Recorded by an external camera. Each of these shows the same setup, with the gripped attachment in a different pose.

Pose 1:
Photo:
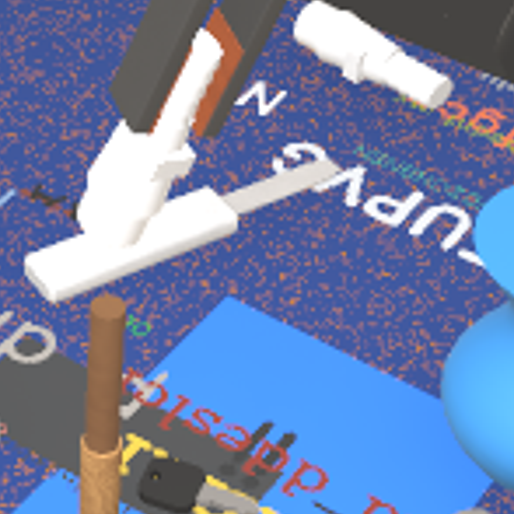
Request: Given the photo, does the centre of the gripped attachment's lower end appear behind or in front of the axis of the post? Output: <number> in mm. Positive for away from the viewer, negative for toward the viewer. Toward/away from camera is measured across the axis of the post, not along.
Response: 1.6
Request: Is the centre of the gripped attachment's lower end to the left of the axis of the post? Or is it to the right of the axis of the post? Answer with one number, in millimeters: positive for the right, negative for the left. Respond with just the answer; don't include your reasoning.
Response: -0.8
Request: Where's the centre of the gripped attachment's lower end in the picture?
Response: x=109, y=223
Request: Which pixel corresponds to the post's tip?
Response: x=108, y=306
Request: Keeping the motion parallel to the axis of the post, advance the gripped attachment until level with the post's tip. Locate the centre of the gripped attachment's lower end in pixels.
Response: x=105, y=302

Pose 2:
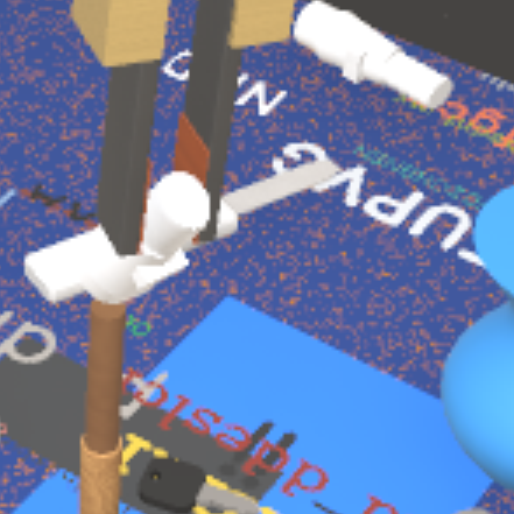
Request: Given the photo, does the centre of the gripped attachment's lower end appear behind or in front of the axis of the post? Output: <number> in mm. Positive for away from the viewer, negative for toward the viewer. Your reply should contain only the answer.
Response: -0.3
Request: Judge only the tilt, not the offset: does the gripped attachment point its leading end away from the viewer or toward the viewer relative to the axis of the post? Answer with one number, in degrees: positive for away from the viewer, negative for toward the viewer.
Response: 31
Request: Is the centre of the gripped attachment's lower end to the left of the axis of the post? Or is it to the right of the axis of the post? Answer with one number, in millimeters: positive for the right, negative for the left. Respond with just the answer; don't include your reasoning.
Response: 0.1
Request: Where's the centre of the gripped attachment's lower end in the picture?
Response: x=110, y=270
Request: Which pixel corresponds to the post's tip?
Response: x=108, y=306
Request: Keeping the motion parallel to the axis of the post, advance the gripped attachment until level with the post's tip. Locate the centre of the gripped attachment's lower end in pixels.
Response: x=108, y=307

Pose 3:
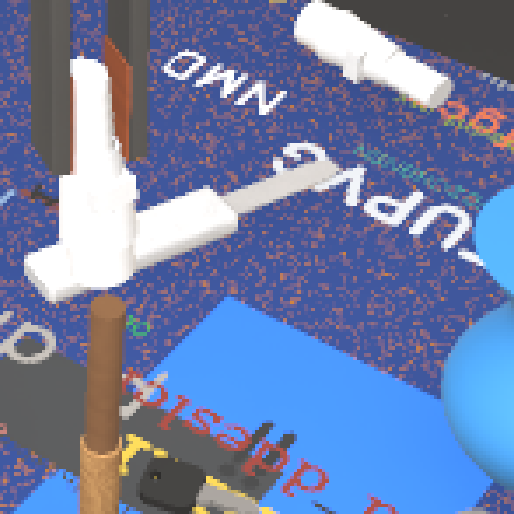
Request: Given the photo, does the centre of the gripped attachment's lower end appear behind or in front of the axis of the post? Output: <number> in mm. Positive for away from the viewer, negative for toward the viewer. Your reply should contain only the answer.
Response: 4.0
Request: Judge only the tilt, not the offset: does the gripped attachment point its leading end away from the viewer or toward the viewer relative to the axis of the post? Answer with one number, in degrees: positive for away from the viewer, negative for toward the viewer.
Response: -2
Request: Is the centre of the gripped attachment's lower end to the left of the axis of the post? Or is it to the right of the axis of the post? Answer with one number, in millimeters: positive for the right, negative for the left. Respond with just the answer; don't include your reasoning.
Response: -2.1
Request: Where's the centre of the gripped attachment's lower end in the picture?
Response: x=102, y=267
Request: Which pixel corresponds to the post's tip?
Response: x=108, y=306
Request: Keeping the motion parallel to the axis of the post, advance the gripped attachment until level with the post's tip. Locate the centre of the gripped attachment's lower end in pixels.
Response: x=101, y=296

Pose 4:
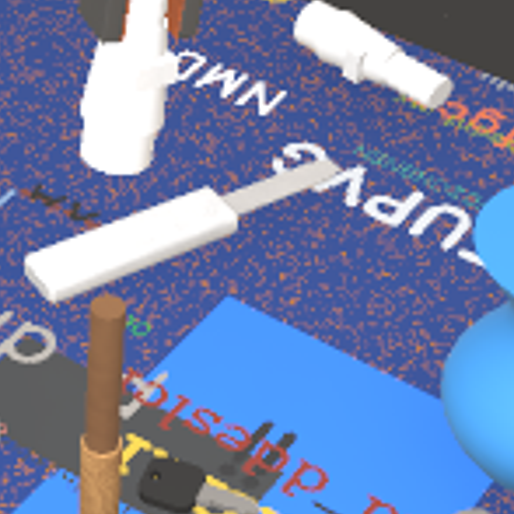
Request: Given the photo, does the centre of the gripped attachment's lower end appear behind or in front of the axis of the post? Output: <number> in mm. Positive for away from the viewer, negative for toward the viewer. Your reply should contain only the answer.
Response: -5.0
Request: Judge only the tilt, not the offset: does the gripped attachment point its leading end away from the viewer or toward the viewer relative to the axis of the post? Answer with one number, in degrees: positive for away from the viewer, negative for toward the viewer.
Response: -6
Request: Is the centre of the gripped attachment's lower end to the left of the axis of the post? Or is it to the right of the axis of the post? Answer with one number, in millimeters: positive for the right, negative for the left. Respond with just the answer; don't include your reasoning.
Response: 0.2
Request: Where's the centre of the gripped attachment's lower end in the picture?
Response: x=115, y=155
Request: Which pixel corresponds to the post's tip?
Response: x=108, y=306
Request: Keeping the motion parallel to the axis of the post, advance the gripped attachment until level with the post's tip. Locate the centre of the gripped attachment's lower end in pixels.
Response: x=108, y=318
